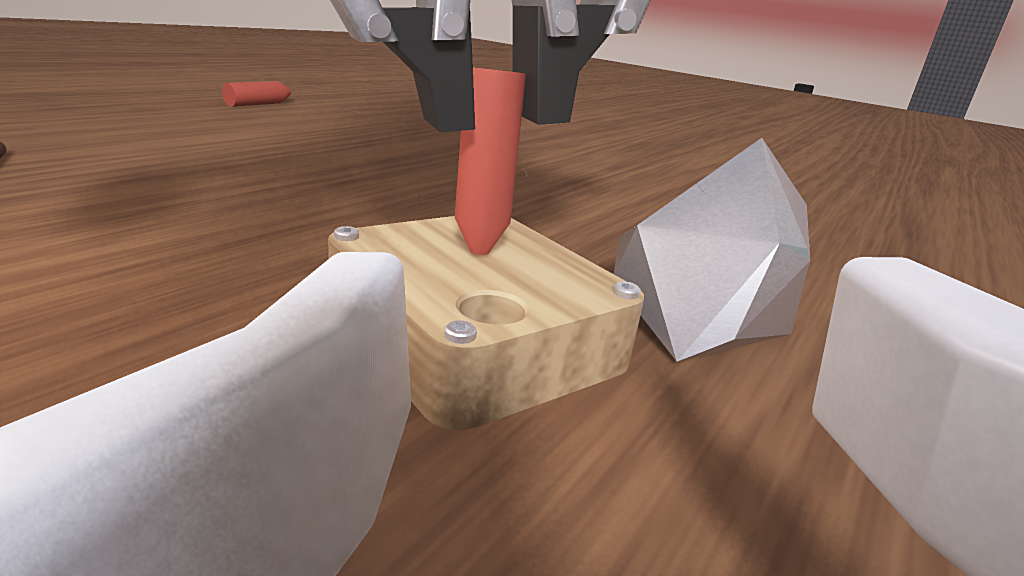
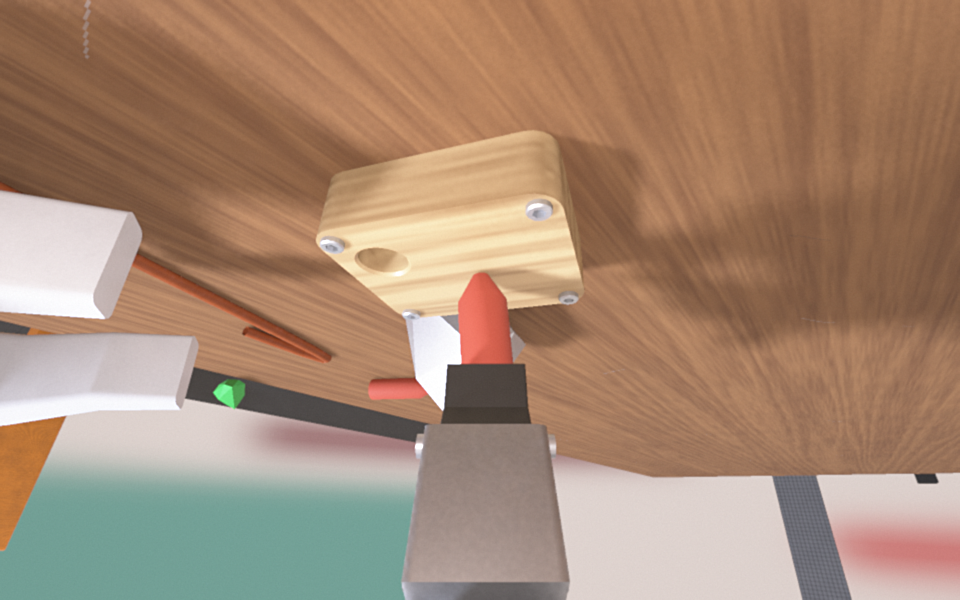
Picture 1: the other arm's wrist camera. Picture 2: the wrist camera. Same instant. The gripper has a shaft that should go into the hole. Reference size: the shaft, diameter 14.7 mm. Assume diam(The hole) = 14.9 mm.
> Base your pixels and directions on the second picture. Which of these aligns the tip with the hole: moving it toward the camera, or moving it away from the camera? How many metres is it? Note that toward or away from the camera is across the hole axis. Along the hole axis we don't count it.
0.000 m
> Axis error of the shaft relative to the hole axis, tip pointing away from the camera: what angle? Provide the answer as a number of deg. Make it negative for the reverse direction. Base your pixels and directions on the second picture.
-1
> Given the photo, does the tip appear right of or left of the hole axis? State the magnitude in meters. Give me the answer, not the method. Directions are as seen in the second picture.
right, 0.029 m
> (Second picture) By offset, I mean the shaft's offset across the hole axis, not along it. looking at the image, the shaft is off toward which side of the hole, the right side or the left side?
the right side
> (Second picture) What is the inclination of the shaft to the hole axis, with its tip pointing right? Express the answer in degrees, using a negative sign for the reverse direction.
-6
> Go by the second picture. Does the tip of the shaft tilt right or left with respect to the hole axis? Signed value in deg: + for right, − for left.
-6
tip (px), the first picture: (479, 252)
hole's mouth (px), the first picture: (492, 306)
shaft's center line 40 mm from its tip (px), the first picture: (493, 95)
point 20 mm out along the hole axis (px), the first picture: (502, 221)
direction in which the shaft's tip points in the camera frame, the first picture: [-0.10, 0.94, 0.33]
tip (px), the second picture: (480, 276)
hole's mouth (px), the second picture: (383, 262)
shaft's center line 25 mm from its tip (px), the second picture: (486, 354)
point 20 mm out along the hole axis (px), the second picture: (373, 324)
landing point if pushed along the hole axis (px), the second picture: (480, 273)
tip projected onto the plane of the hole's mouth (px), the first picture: (479, 255)
